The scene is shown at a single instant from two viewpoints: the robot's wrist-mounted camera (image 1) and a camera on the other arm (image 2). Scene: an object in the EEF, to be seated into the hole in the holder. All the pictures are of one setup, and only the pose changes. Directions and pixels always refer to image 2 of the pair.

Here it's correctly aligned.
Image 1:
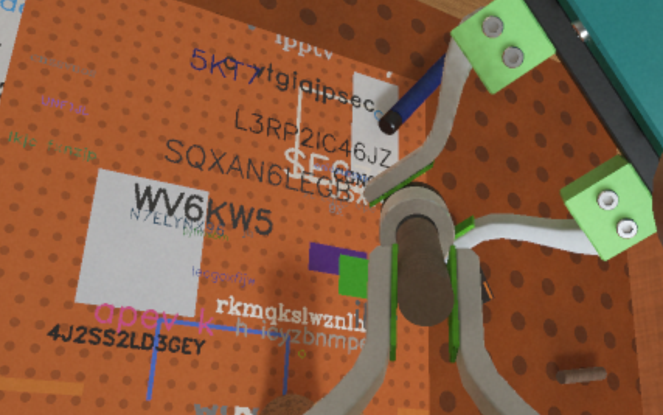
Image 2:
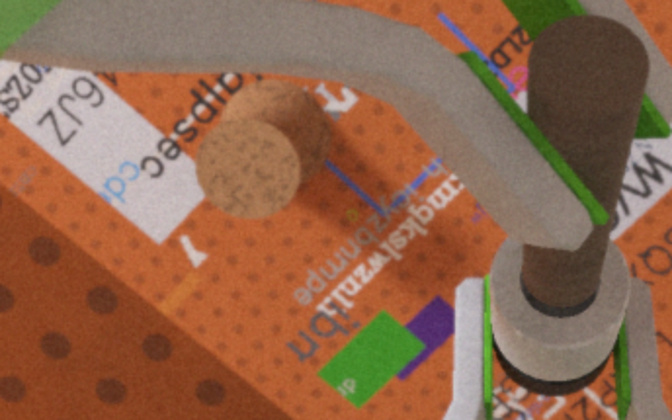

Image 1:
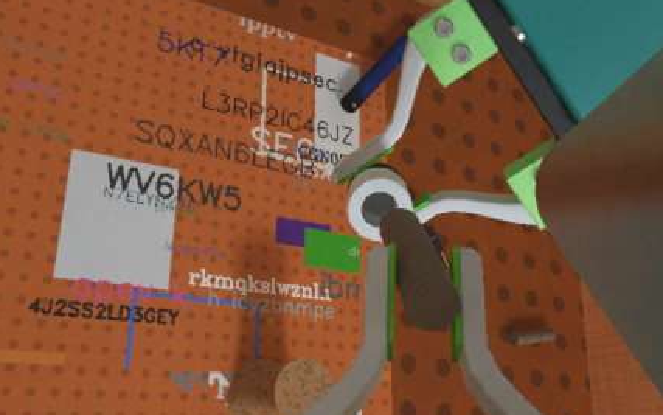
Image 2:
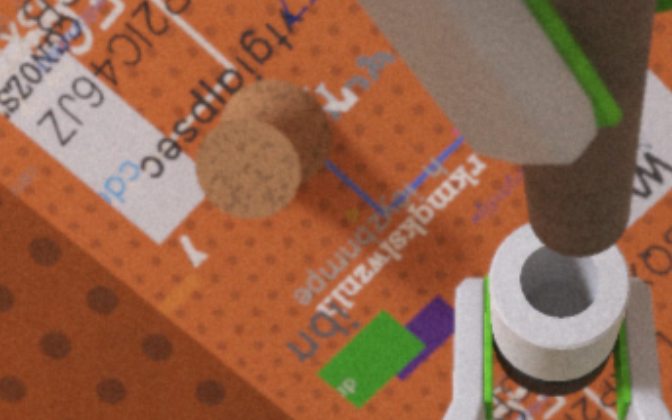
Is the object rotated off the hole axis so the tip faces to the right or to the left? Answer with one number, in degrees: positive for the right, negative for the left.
3.7

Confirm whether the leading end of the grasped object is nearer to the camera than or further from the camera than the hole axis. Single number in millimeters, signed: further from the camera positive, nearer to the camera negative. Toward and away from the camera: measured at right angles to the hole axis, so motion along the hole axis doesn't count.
-4

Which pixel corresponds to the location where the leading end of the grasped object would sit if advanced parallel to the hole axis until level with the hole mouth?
[562, 312]

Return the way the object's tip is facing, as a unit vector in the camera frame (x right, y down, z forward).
[0.11, 0.42, 0.90]
